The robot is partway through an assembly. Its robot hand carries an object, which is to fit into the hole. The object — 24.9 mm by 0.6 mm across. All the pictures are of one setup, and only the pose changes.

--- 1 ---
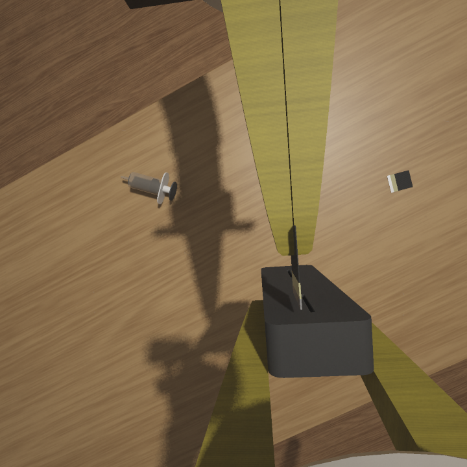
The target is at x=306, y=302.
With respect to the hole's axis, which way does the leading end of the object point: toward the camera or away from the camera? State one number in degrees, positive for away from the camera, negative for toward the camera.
0

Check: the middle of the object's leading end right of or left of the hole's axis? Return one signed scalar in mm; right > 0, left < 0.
-3.9

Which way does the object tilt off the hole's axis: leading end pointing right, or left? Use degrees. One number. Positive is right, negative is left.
0

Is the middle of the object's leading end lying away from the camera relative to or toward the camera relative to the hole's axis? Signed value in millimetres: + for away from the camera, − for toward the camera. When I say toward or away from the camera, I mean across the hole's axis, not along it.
-7.3

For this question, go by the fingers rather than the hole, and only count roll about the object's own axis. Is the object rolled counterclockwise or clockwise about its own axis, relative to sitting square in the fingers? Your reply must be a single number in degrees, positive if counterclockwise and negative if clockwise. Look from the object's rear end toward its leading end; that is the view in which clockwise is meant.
0

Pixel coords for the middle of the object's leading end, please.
x=297, y=300

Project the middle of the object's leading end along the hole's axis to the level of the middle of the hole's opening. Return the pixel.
x=297, y=307

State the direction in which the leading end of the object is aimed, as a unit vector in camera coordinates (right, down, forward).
[0.08, 1.00, 0.05]

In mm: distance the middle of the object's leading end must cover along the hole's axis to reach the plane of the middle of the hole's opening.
3.1 mm

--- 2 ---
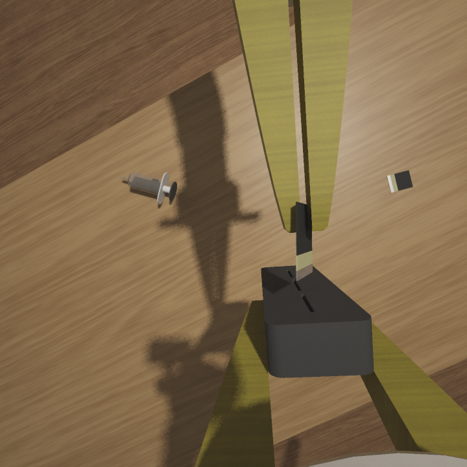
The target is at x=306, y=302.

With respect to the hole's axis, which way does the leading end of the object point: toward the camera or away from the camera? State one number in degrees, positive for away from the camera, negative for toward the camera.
-2

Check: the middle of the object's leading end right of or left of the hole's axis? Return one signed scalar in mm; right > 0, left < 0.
-0.1

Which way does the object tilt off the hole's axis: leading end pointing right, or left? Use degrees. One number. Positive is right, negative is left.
-3

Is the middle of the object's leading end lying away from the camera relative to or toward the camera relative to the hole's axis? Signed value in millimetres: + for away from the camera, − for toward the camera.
0.2

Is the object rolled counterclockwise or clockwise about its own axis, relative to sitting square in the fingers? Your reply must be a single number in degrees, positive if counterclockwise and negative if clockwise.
-24

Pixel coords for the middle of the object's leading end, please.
x=305, y=275

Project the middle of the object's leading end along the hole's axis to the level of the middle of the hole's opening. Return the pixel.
x=306, y=302

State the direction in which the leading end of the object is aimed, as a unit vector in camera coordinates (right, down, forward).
[0.02, 1.00, 0.03]

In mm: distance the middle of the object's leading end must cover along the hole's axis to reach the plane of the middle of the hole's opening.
11.5 mm

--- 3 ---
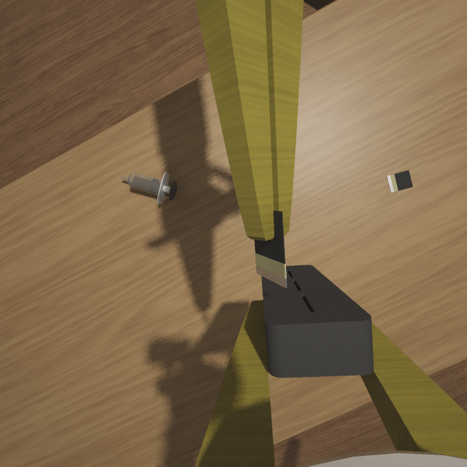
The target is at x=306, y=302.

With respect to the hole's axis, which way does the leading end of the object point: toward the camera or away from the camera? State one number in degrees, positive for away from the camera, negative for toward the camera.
7

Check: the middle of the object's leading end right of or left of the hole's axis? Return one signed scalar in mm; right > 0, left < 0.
-15.1

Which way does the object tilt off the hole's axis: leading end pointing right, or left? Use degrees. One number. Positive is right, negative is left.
-1

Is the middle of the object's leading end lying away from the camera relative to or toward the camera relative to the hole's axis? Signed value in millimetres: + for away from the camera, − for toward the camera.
0.8

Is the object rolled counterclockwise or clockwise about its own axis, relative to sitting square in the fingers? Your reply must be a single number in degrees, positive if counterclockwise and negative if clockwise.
-18

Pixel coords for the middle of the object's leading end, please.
x=270, y=279

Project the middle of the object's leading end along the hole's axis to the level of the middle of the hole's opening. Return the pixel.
x=272, y=302

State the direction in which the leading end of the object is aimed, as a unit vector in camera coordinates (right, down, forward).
[0.08, 0.98, 0.17]

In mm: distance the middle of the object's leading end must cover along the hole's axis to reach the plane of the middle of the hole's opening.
10.3 mm

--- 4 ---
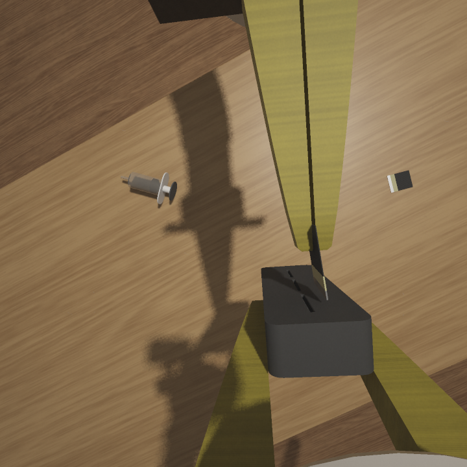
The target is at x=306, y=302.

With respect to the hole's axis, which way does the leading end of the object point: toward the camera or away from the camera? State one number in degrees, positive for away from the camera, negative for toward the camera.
4

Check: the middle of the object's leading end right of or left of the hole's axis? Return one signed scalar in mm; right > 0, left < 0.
6.2

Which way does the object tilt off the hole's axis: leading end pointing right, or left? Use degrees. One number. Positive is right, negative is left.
6

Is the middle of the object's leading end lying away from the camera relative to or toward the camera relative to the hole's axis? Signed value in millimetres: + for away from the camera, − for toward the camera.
7.5

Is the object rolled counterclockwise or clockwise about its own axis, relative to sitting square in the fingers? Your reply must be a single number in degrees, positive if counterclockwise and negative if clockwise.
0

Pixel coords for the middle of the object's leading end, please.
x=320, y=290

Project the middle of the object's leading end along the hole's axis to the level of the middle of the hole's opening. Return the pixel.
x=321, y=297

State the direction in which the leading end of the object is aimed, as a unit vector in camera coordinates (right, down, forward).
[0.19, 0.98, 0.11]

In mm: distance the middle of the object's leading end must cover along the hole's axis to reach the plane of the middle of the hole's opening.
3.0 mm

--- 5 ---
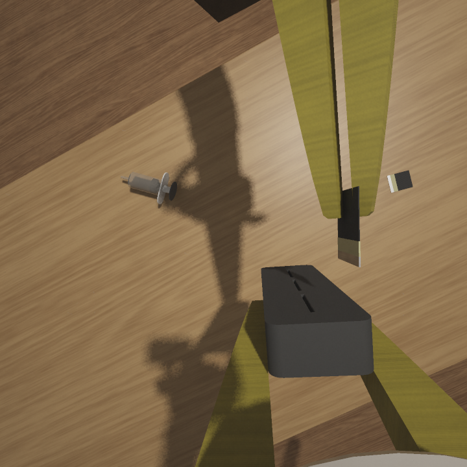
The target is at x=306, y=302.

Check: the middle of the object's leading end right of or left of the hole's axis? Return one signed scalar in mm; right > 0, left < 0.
18.0

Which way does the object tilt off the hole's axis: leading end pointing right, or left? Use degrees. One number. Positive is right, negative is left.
-2

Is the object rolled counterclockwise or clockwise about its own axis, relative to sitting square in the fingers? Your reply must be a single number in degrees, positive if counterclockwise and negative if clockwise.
31

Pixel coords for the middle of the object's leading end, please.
x=348, y=262

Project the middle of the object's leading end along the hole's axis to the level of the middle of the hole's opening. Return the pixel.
x=350, y=299

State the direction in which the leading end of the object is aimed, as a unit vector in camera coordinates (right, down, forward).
[0.04, 1.00, 0.06]

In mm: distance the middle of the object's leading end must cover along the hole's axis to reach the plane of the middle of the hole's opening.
16.1 mm
